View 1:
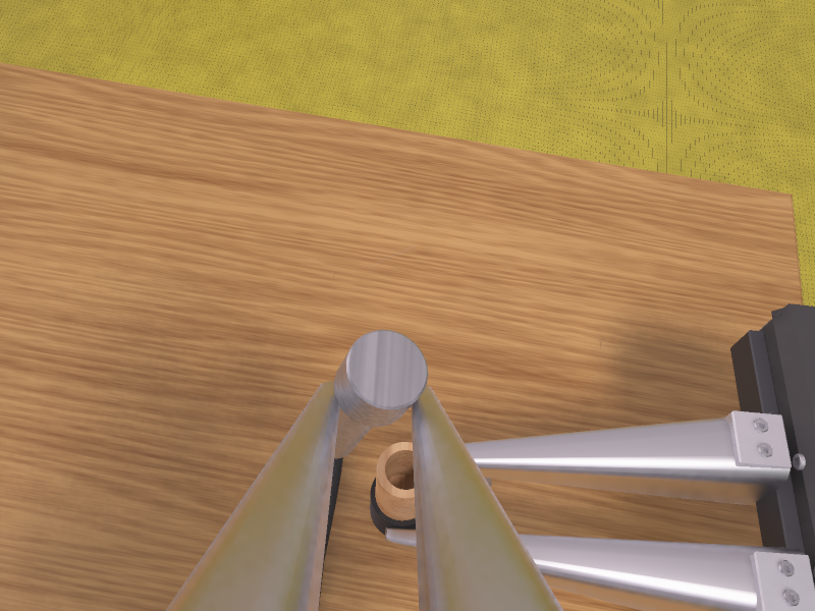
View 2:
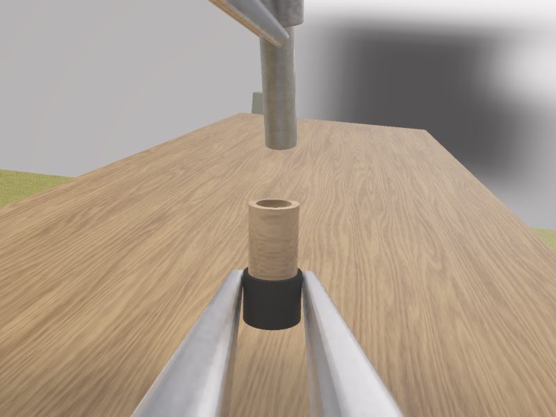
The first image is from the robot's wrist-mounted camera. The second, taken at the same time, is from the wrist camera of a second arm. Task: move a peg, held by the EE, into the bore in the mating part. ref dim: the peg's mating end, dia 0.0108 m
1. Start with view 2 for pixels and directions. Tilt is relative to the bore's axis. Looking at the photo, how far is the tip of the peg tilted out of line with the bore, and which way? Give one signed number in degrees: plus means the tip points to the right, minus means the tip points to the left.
3.6°
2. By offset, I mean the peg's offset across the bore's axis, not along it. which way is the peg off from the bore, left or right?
right
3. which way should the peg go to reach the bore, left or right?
left
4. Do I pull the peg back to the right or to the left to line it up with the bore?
left
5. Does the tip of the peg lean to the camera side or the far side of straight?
It leans to the far side, by 13.7°.
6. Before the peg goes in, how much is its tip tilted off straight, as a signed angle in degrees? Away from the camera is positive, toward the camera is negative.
+13.7°
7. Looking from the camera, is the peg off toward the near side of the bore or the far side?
Far side
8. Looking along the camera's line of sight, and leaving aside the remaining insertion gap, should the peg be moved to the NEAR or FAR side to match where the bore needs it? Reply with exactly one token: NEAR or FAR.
NEAR
